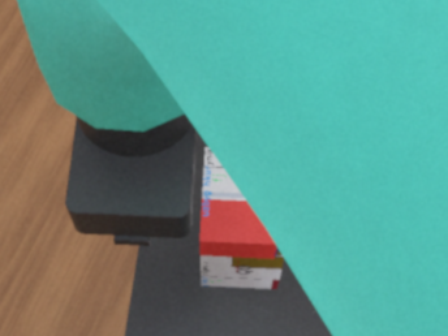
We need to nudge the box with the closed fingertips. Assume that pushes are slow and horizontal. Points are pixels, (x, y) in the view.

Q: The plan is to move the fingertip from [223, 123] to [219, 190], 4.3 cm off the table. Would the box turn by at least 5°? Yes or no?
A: Yes
